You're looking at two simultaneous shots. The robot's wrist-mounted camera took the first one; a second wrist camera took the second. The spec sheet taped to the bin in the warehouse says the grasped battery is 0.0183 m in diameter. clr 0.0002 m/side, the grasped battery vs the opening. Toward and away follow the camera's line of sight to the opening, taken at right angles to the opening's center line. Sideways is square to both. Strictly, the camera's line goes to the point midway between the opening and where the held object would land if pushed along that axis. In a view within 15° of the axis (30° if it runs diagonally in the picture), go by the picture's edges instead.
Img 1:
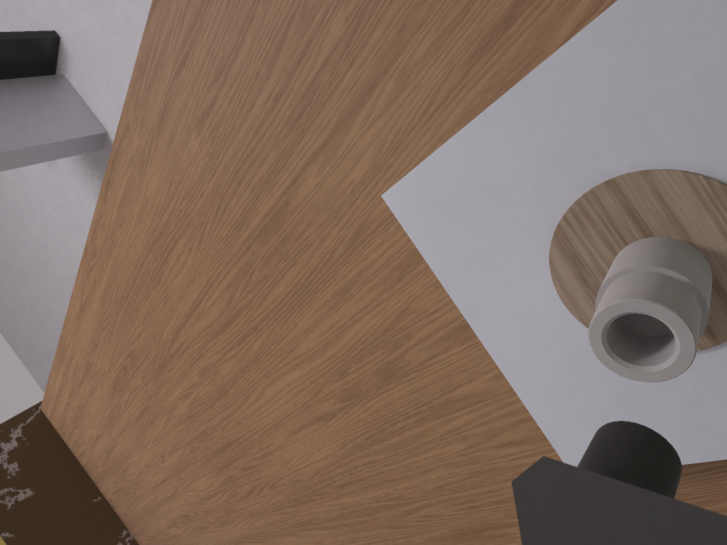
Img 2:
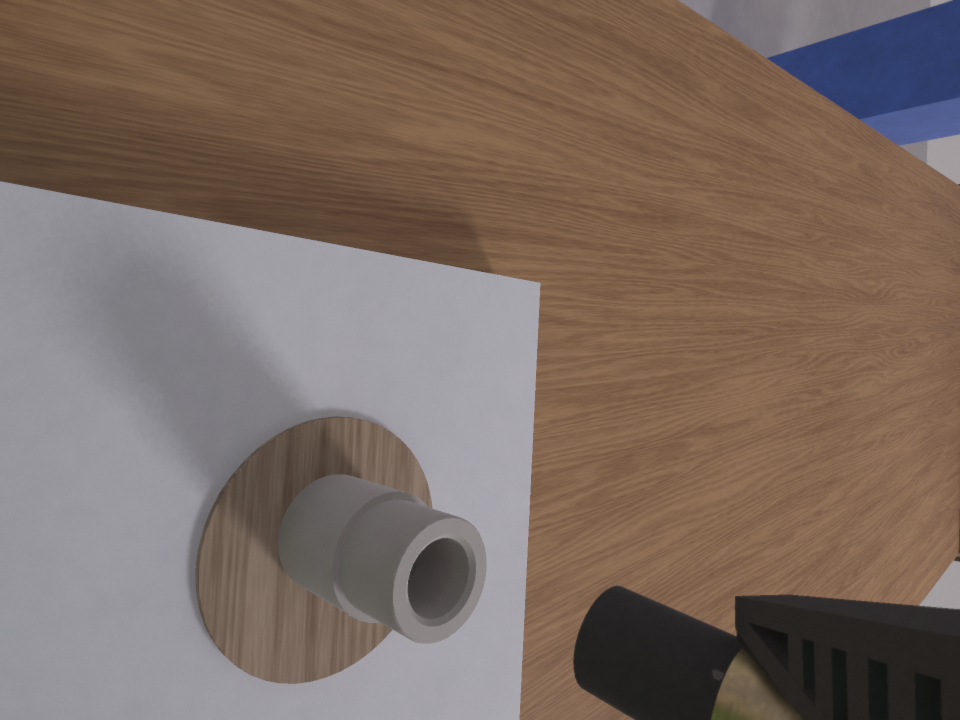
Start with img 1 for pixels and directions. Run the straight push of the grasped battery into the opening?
Not yet. Tilt the grasped battery's rear end 5° to the right and 3° away from the viewer, pivoting on its leading end. Move the grasped battery 5.8 mm to the left and 0.7 mm toward the viewer. Then push it straight in.
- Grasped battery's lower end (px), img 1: (635, 455)
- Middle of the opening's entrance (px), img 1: (639, 342)
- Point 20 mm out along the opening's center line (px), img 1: (628, 378)
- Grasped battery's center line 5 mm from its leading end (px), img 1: (630, 468)
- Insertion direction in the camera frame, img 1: [0.57, -0.39, 0.72]
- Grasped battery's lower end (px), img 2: (603, 636)
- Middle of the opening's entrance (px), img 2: (442, 579)
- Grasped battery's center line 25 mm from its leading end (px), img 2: (745, 709)
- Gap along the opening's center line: 47.7 mm
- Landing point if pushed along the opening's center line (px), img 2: (430, 564)
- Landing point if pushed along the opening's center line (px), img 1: (660, 349)

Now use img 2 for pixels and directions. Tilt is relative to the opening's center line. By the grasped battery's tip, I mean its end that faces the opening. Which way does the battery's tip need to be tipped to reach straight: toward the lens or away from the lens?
Away from the lens, by 4°.
